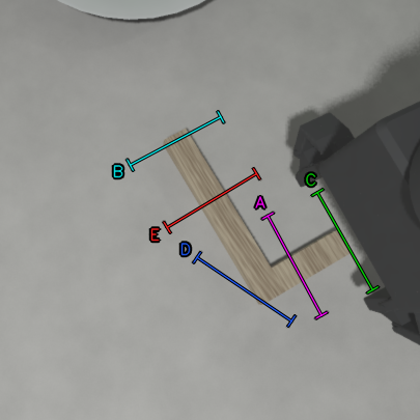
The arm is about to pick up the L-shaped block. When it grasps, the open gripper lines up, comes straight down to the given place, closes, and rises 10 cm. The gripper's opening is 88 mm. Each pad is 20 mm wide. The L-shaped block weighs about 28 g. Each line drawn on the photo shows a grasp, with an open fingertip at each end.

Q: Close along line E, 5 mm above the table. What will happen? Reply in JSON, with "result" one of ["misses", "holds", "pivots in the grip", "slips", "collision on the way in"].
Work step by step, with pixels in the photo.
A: Open fingertips: (167, 227) and (256, 173)
Way in: clear.
The fingers overlap it by 5 mm from their tips.
Width at the pads: 21 mm
Once gripped, the pads press on it head-on.
Weight: about 28 g
Center of mass: (246, 227), 36 mm horizontally from the middle of where it's gripped
The pads can hold that.
Answer: {"result": "holds"}
